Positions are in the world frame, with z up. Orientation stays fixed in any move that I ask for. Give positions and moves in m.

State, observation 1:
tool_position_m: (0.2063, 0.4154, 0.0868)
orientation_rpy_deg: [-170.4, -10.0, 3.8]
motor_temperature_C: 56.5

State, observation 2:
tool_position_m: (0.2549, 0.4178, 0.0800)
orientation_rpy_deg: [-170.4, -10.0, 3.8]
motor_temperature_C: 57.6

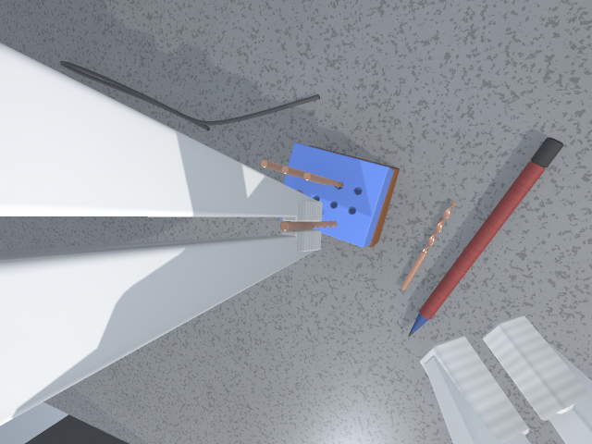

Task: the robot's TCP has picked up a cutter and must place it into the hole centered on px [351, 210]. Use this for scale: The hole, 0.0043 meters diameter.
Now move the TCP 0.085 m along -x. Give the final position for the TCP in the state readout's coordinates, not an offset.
(0.1699, 0.4178, 0.0800)
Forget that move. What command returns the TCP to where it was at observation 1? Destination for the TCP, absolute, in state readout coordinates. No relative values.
(0.2063, 0.4154, 0.0868)
